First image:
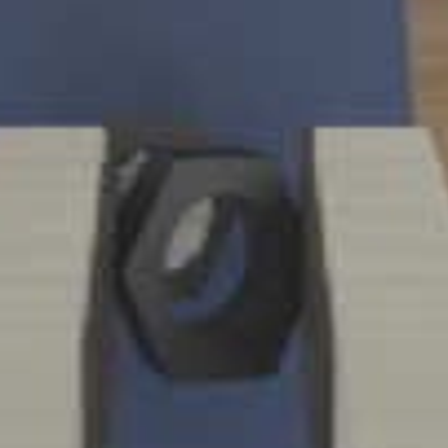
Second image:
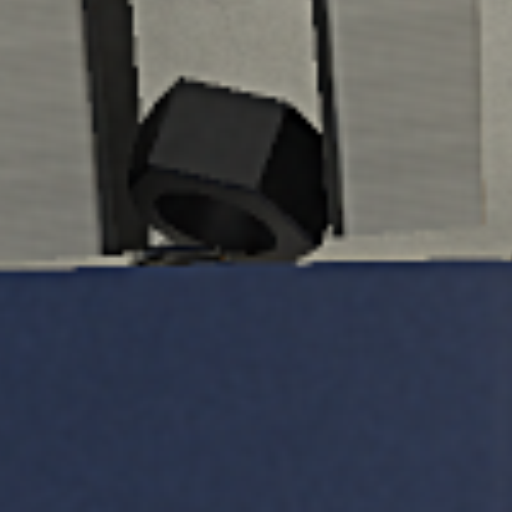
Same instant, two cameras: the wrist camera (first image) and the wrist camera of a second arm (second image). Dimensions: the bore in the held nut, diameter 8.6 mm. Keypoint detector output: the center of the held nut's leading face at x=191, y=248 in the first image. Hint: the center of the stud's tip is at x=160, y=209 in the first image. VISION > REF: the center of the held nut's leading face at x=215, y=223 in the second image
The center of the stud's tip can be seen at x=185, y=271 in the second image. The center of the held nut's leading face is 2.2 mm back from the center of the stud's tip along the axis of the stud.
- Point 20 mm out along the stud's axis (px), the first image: x=171, y=215
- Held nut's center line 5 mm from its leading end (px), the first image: x=215, y=262
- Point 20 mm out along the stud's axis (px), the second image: x=202, y=35
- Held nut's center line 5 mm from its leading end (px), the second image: x=239, y=159
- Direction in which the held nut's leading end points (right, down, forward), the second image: [-0.30, 0.89, -0.35]
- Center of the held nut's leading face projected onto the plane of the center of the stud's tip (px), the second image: x=213, y=251
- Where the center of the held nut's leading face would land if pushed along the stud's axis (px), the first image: x=190, y=247
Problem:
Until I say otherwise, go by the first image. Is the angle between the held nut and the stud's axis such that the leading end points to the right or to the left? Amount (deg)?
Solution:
Left, 17 degrees
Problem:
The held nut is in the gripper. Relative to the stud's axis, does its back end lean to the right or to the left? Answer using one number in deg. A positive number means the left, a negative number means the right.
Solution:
-17
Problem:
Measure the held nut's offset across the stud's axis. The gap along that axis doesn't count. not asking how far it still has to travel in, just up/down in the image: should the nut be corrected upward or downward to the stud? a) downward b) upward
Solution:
b
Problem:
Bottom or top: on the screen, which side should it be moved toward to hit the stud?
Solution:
top
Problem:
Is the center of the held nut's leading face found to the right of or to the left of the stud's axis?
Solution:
Right
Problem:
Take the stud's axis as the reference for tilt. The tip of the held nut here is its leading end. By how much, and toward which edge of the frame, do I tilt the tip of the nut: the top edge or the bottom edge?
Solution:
7° toward the bottom edge
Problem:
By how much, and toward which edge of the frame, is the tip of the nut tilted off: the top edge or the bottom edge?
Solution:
7° toward the top edge
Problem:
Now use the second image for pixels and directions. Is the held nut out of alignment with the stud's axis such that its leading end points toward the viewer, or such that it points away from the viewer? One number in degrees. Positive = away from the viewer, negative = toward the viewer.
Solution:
10
